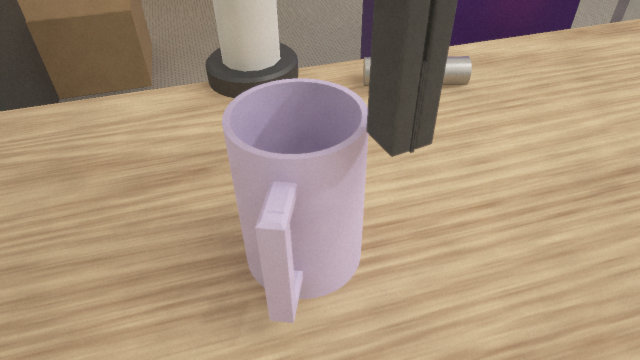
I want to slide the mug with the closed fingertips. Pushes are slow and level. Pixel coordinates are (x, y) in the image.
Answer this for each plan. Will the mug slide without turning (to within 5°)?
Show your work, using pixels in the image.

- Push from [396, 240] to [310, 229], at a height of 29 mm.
Center of mass: [299, 207]
Looking along the push, its line passes 1 mm left of the center of mass.
That leaves almost no lever to turn it.
Answer: Yes.
